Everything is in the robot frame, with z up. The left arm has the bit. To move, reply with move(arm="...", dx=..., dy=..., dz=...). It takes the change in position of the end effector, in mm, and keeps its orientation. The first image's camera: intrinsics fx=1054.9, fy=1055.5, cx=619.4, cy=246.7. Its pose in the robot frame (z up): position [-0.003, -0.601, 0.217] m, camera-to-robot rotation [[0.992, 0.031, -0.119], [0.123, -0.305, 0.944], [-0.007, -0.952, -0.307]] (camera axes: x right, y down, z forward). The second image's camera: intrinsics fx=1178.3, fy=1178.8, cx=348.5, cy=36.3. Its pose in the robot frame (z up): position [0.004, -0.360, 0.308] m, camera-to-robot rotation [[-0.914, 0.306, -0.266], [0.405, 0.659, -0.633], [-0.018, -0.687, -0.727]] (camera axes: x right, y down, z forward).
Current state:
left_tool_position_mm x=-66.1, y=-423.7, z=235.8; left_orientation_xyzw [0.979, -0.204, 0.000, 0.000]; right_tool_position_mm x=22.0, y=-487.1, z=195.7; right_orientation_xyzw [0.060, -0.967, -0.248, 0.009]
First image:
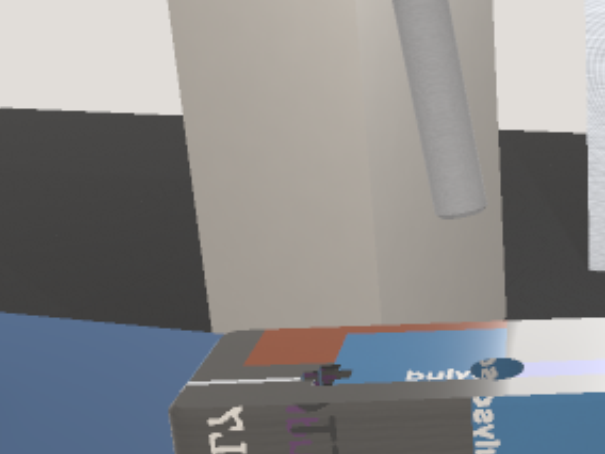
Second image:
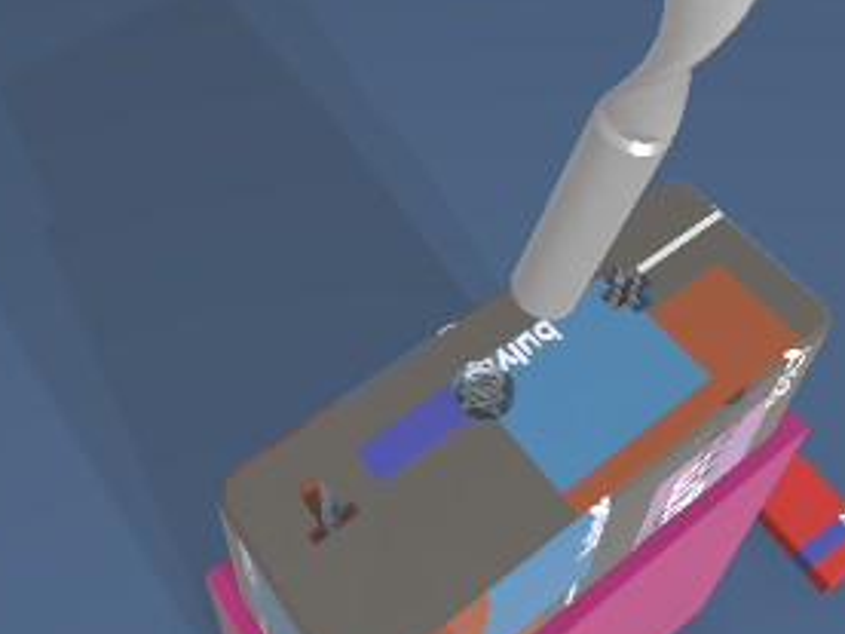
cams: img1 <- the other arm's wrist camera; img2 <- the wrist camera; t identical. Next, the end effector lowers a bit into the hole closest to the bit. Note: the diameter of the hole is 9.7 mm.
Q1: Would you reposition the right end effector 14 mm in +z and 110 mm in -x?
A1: move(arm="right", dx=-110.0, dy=0.0, dz=14.0)
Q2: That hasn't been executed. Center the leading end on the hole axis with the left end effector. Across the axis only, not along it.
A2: move(arm="left", dx=5.6, dy=-2.4, dz=0.0)
